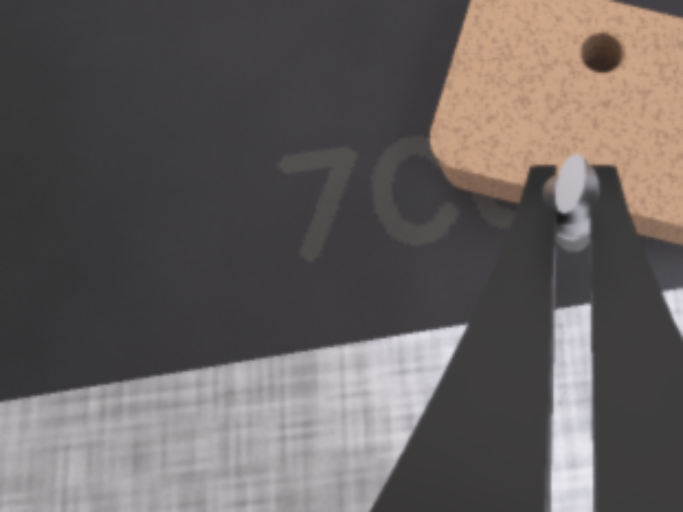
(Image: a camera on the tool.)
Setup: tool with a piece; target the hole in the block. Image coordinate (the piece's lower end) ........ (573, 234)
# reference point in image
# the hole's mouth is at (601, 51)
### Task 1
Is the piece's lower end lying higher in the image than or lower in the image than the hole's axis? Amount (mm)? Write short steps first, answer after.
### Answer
Lower end at (573, 234), hole at (601, 51)
Gap along the axis ≈ 7.4 mm
Pushed straight in, it lands at (571, 239)
Its miss has a component of 187.6 px down in the image
Scale that way ≈ 4.82 px/mm
Offset = 187.6 / 4.82 = 38.9 mm
Answer: 38.9 mm lower
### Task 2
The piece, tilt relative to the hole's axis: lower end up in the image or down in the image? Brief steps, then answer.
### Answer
Lower end at (573, 234)
50 mm back along its center line: (571, 202)
If it were straight, that would be at (588, 181)
The difference has a component of 21.4 px down in the image
At about 7.54 px/mm, that's 21.4 / 7.54 = 2.8 mm
Its top leans asin(2.8 / 50) = 3° that way, so its lower end points up in the image
Answer: Up
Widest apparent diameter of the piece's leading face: 29 px
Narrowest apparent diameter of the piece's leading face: 29 px
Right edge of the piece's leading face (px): (587, 234)
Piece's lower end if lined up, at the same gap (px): (604, 39)
